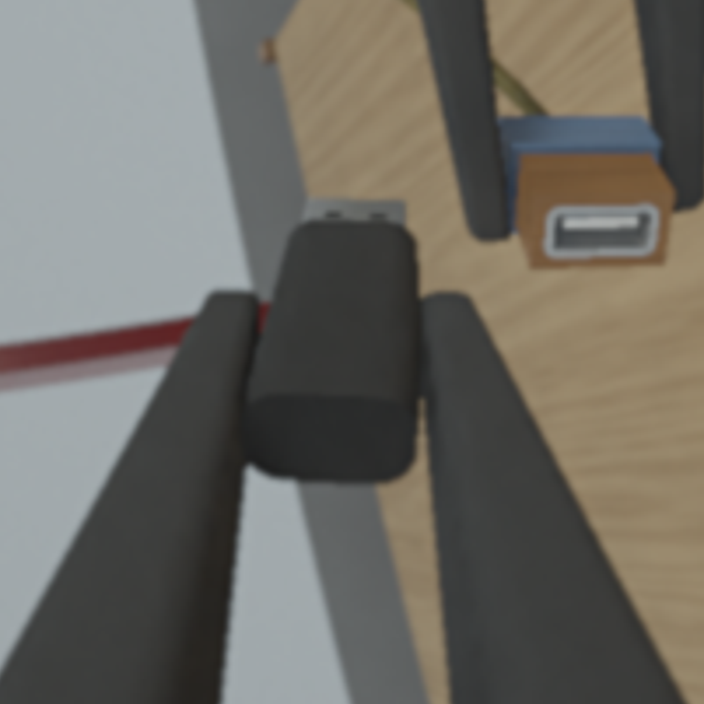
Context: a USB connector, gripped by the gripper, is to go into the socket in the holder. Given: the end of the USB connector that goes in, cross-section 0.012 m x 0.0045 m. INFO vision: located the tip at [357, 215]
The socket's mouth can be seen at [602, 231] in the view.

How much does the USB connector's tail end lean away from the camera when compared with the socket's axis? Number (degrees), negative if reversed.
-5
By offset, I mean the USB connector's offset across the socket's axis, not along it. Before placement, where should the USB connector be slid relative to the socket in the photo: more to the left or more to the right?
It should be slid more to the right.
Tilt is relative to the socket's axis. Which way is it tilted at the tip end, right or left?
right
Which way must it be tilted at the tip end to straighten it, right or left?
left
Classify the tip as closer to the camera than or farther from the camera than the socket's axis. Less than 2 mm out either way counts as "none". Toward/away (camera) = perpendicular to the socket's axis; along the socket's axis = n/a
Closer
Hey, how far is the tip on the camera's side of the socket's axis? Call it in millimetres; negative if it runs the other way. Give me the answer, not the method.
12
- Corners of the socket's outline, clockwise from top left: [555, 214], [652, 212], [647, 247], [552, 250]
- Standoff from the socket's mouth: 2 mm
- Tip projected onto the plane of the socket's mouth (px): [357, 208]
